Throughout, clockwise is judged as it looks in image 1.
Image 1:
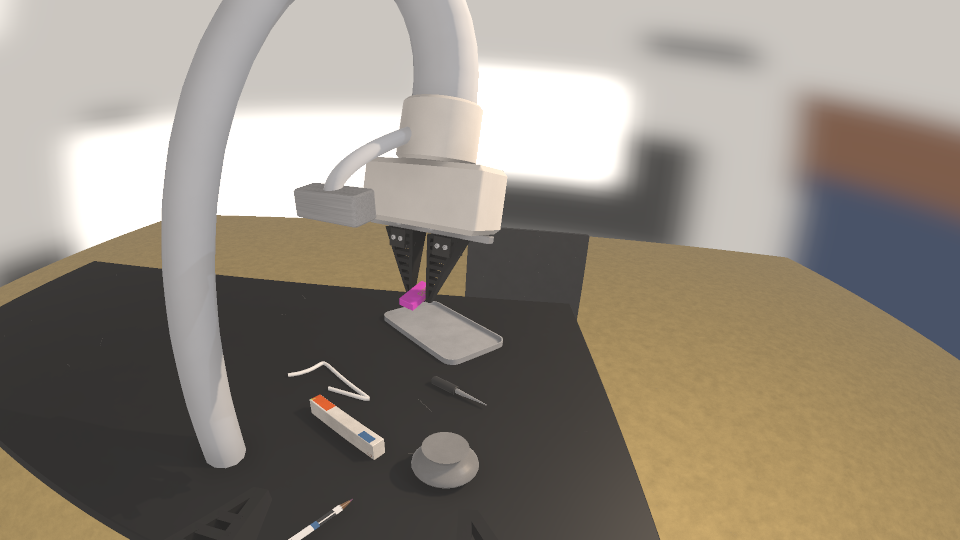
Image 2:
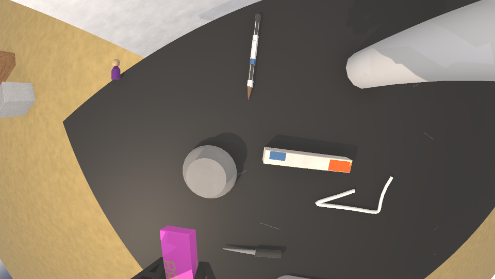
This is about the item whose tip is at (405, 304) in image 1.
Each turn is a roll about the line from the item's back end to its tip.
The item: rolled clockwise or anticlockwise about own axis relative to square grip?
clockwise
